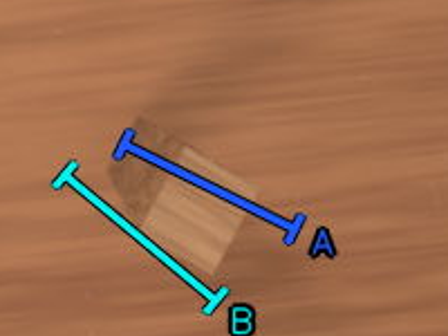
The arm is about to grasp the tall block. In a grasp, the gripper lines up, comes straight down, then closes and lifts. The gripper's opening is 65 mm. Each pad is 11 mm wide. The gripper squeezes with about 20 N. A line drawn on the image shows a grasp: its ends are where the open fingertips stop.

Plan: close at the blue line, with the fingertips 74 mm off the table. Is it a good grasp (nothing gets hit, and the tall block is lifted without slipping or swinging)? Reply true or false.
true
